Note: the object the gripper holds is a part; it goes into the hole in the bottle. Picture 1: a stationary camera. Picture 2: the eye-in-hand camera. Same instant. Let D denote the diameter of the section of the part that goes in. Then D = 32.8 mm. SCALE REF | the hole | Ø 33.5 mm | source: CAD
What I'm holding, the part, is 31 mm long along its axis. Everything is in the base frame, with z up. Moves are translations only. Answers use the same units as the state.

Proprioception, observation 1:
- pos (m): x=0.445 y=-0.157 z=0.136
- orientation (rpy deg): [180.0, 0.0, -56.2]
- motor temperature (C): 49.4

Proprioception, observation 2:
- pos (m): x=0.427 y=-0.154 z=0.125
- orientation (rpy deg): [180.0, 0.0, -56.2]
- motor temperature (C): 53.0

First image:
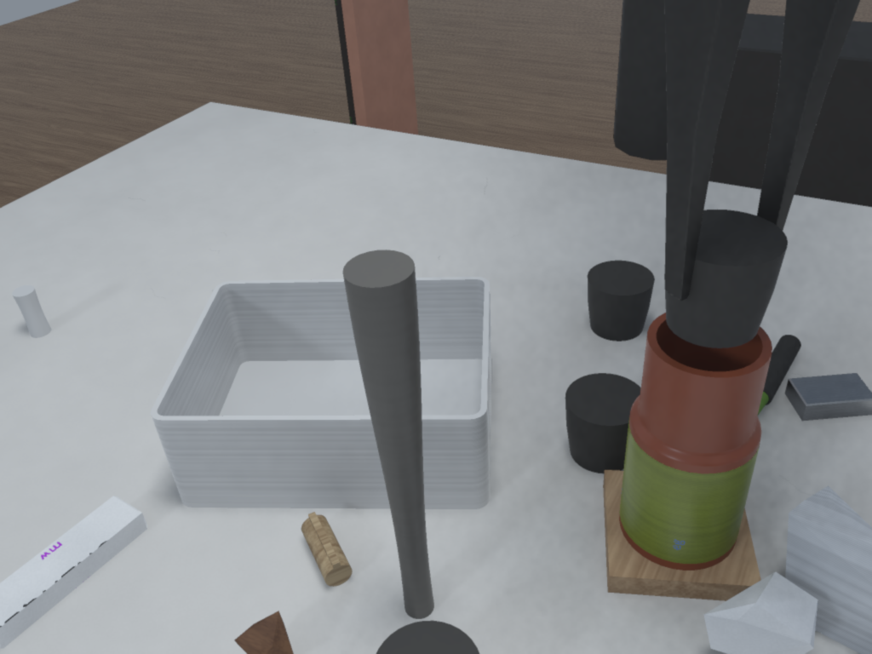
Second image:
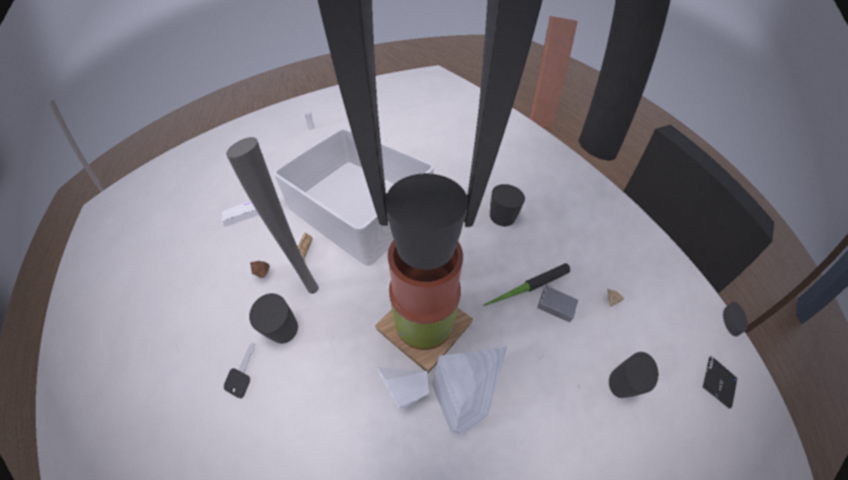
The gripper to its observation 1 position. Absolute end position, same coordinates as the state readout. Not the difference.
x=0.445 y=-0.157 z=0.136
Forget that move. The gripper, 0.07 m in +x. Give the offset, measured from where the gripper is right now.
x=0.070 y=0.000 z=0.000
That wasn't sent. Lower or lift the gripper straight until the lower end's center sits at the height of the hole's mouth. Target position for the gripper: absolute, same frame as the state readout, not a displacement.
x=0.427 y=-0.154 z=0.118
